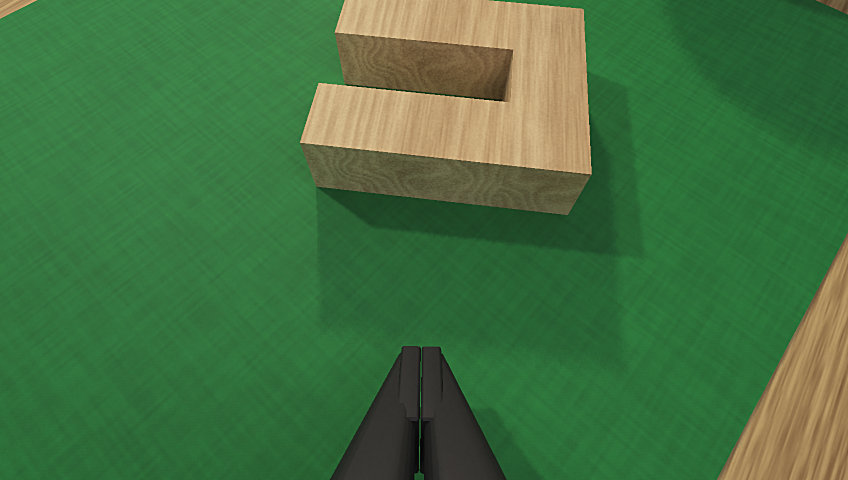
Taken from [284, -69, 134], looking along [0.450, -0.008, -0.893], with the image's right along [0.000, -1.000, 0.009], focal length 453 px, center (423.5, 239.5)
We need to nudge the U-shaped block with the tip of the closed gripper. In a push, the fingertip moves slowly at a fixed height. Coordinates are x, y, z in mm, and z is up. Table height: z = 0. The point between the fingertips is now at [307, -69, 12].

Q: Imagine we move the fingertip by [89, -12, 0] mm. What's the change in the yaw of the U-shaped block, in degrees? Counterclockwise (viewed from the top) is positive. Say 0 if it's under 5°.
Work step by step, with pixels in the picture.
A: The push goes from [420, 370] to [456, 111].
In the picture, it goes mostly up.
The center of mass is at [463, 96].
The push's line passes through the center of mass.
Pushing up, through the center of mass, slides it with almost no turn.
Answer: 0
